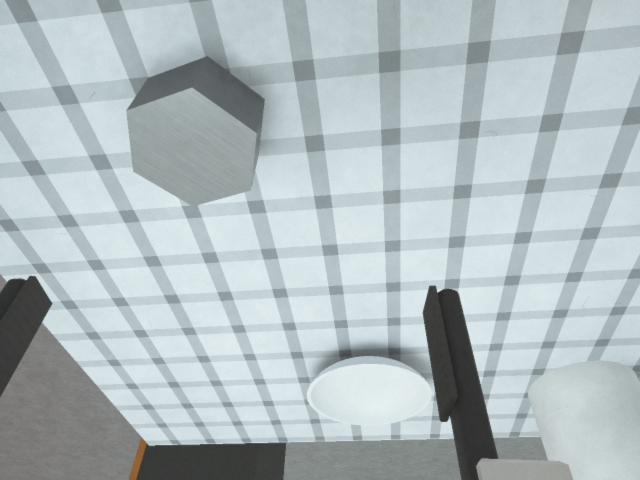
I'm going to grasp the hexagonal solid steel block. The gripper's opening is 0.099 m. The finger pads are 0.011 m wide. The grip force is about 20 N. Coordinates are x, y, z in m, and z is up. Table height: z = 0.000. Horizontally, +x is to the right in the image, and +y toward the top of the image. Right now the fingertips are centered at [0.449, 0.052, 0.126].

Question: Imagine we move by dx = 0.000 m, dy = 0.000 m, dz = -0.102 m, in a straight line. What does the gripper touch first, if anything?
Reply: The hexagonal solid steel block
